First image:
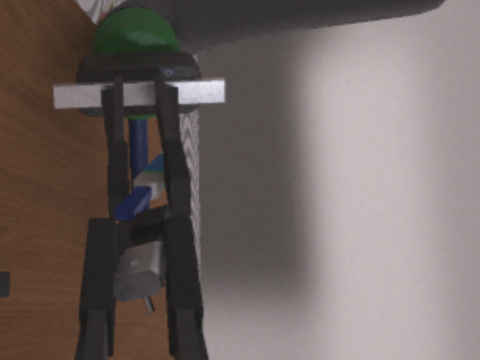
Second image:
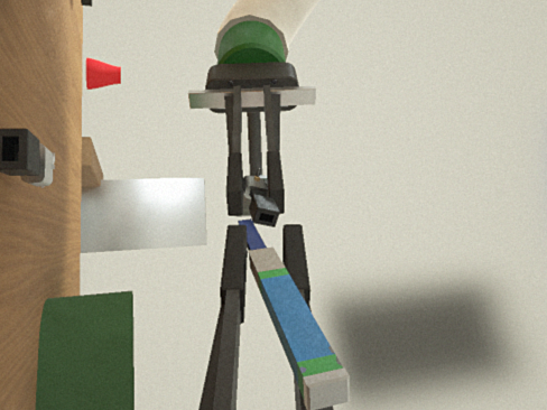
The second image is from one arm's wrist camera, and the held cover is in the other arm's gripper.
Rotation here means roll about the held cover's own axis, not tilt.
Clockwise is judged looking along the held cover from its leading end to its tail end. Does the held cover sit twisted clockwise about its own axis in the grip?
Yes

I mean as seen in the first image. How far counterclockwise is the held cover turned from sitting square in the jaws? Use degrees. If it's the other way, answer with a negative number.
+18

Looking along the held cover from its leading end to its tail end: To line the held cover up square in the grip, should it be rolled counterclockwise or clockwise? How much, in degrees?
Counterclockwise, 18°
